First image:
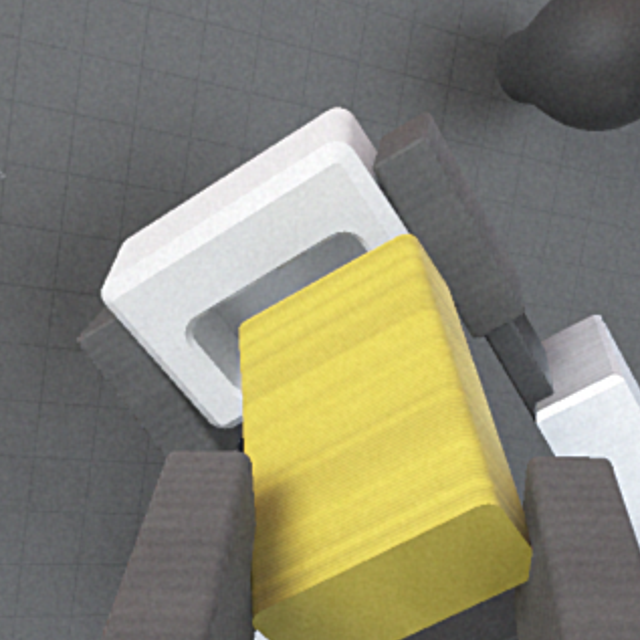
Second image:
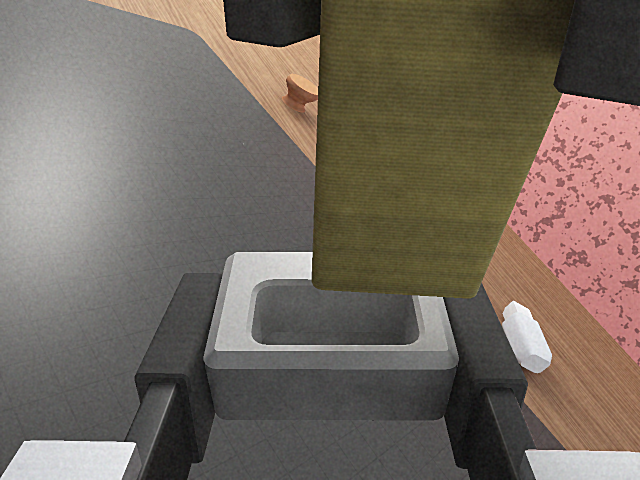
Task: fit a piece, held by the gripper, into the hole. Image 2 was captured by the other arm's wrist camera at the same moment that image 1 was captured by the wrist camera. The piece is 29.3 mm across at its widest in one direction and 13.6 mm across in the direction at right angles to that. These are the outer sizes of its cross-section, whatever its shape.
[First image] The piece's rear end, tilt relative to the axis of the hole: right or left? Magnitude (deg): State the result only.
Right, 7.1°
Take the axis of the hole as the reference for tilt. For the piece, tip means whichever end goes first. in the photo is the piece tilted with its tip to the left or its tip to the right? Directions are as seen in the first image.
left
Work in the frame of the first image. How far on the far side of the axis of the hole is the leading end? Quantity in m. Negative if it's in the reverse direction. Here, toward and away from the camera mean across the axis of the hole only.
-0.0075
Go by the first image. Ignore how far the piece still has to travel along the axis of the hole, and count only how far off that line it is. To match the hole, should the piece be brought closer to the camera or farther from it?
Farther
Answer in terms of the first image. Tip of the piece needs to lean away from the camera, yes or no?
Yes
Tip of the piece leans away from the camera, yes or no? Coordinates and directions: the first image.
No
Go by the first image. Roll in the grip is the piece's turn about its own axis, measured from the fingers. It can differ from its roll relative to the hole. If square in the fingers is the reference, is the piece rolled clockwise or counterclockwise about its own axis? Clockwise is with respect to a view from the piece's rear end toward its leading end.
Counterclockwise
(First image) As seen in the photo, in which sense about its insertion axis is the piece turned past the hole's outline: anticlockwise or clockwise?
clockwise
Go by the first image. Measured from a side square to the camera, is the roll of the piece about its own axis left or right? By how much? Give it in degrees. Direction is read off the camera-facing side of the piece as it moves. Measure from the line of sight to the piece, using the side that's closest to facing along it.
Left, 21.9°
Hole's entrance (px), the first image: (293, 319)
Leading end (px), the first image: (344, 312)
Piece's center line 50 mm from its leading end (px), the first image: (393, 576)
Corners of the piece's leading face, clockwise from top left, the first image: (233, 328), (410, 228), (454, 296), (284, 388)
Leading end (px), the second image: (392, 264)
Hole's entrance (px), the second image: (334, 309)
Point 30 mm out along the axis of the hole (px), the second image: (337, 175)
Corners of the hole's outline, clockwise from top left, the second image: (257, 282), (410, 282), (422, 341), (248, 341)
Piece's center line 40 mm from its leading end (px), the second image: (437, 56)
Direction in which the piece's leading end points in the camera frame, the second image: [-0.03, 0.69, 0.73]
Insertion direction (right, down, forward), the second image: [0.00, 0.79, 0.61]
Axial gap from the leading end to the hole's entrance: 0.0104 m
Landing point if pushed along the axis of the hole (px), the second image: (388, 304)
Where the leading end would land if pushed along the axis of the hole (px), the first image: (345, 280)
